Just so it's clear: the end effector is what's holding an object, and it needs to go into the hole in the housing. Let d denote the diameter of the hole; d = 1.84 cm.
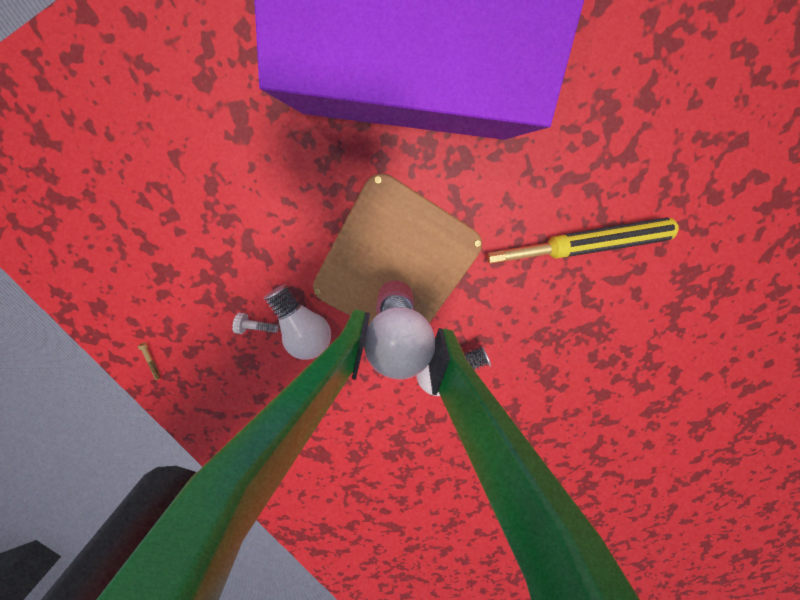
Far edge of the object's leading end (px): (397, 320)
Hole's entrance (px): (395, 308)

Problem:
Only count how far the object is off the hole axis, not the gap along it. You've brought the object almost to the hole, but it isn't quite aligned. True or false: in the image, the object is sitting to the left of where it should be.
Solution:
False

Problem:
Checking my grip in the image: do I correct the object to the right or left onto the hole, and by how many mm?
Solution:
Left, 1.4 mm
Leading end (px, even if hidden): (397, 308)
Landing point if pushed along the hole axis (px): (397, 299)
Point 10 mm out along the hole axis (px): (395, 316)
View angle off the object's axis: 25°
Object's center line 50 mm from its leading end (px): (400, 359)
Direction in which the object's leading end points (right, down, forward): [-0.03, -0.39, 0.92]

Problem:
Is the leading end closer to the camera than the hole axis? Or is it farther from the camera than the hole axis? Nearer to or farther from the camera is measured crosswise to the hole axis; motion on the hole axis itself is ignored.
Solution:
Closer
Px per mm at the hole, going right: 1.6
